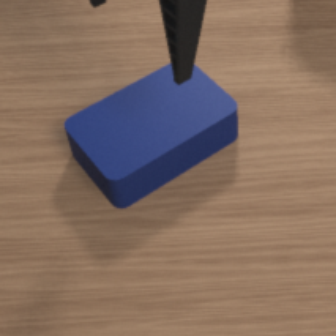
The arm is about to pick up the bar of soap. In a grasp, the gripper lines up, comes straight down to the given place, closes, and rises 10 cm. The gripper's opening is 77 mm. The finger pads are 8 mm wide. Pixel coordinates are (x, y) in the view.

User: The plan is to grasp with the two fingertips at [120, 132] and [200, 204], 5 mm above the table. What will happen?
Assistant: A finger hits the bar of soap on the way in.
